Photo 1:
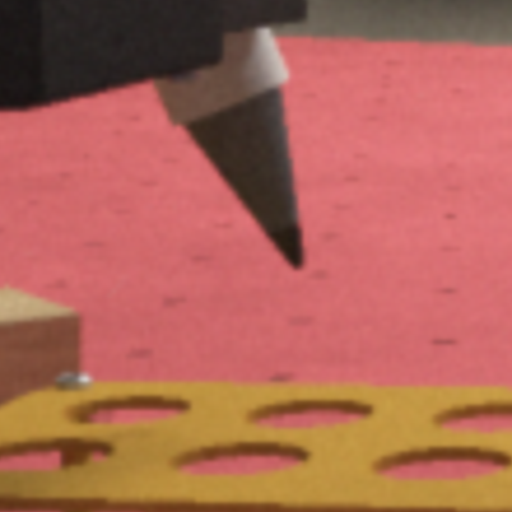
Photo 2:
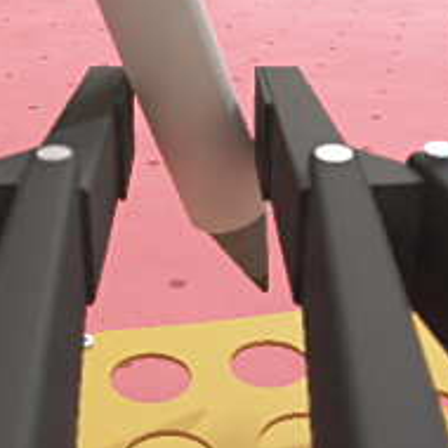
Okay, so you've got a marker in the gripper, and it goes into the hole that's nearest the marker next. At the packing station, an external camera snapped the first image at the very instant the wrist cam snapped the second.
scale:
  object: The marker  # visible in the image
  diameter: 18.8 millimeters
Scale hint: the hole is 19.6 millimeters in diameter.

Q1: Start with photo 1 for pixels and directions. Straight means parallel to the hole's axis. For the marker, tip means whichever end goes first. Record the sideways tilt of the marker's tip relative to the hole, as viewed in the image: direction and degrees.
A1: Right, 21°

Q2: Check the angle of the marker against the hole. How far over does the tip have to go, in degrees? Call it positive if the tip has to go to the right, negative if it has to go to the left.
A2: -21°

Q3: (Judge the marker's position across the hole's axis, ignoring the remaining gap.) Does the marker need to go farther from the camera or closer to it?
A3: Closer to the camera, by 2 mm.
